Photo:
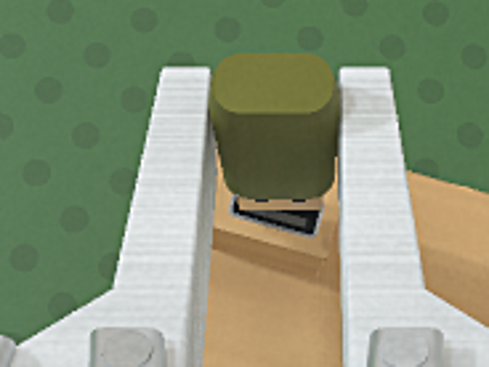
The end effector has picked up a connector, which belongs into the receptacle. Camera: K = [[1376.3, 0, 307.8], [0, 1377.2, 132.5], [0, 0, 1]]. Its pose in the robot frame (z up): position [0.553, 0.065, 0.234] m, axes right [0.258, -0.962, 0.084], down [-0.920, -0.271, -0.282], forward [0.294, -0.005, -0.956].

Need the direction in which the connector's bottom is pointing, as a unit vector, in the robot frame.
[0.00, -0.09, -1.00]
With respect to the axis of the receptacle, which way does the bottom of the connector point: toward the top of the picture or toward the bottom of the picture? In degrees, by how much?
down, 1.2 degrees
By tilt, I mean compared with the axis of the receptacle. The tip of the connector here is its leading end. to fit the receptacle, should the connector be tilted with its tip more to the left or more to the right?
left
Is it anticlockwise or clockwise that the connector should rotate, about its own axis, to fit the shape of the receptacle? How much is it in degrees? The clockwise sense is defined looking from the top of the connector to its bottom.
clockwise, 15.0 degrees
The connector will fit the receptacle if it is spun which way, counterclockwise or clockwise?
clockwise
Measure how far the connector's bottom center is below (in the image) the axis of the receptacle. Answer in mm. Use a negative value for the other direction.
-0.1
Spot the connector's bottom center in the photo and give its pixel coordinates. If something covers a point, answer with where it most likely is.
(281, 194)
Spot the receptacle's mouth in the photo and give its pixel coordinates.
(276, 207)
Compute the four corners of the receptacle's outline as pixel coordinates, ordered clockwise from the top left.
(240, 180), (322, 203), (313, 235), (230, 212)
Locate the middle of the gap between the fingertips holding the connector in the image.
(276, 123)
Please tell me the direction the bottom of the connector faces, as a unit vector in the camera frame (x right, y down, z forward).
[0.00, 0.30, 0.95]
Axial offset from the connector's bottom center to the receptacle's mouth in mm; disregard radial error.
Can't tell exactly when looking along the axis: roughly 0 to 14 mm. A look from the side would help.
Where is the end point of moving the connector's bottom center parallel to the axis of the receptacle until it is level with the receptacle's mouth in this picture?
(277, 207)
